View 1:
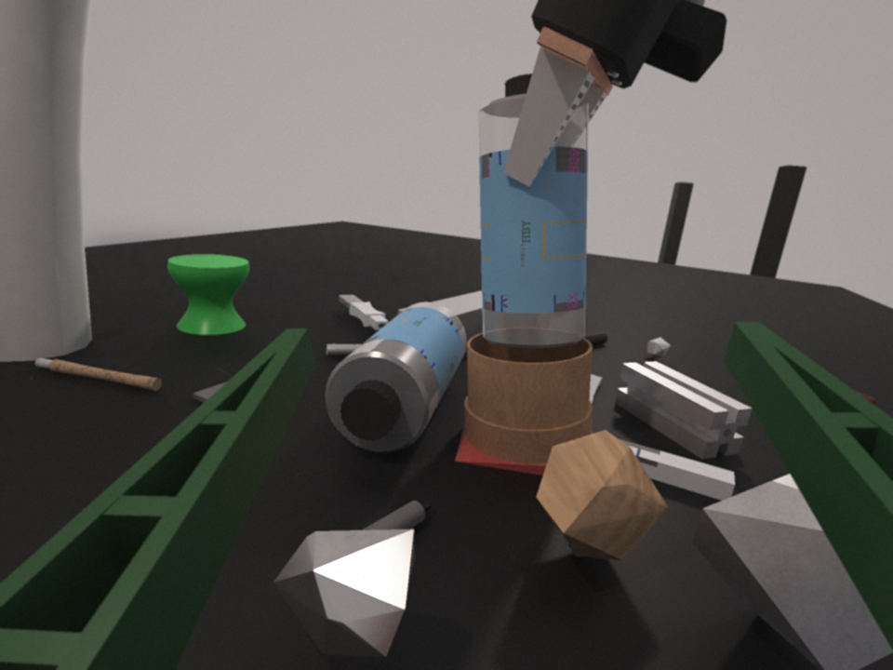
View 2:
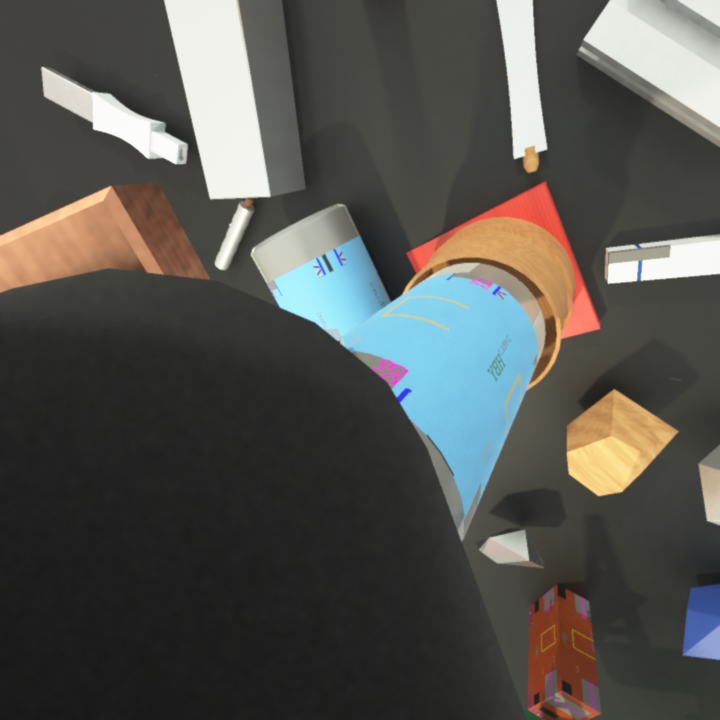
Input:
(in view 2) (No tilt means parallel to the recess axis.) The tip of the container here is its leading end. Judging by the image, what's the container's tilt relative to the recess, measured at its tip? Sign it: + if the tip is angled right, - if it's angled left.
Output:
4.7°
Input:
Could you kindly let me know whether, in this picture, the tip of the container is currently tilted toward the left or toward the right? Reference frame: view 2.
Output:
The tip is tilted toward the right.
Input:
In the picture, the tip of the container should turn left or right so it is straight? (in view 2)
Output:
left
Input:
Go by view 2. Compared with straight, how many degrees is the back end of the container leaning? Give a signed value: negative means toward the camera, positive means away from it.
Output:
-2.3°
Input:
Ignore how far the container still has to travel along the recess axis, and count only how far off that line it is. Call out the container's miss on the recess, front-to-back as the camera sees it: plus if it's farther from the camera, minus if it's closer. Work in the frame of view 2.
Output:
-3.5 mm
